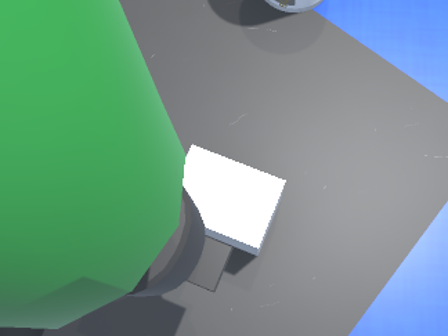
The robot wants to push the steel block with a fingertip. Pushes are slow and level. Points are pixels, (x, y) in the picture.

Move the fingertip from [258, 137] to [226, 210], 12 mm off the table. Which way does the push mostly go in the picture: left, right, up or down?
down

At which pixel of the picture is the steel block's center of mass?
[226, 203]

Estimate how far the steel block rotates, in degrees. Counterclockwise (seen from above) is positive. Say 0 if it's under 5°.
0
